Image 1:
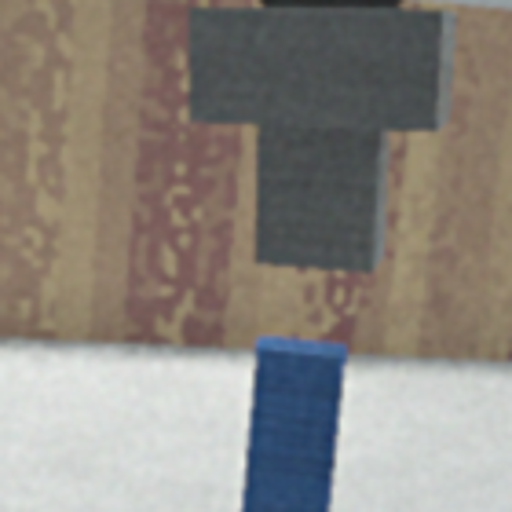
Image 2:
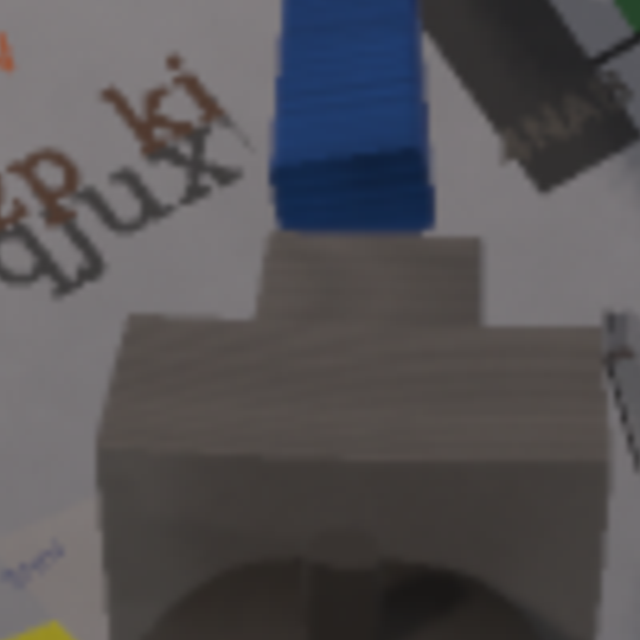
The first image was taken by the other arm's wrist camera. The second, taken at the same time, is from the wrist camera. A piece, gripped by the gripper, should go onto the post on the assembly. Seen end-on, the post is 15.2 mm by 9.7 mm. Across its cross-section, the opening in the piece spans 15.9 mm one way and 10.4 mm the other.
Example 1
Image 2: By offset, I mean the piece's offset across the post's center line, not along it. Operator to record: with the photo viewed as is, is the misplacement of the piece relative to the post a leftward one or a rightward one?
Rightward
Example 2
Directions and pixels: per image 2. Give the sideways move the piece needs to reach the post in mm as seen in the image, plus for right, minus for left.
-2 mm
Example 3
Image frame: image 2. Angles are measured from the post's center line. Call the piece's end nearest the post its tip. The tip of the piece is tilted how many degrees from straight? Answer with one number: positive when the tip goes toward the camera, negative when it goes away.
+4°
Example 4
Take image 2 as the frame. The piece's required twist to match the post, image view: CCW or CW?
CCW
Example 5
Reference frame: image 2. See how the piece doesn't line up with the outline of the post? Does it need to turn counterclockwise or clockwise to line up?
counterclockwise
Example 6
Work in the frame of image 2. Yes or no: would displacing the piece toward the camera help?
Yes
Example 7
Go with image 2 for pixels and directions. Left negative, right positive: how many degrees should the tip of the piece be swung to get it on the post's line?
-3°
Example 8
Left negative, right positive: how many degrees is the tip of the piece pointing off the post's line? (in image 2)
3°
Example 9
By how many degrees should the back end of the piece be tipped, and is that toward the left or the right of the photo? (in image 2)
3°, toward the right.
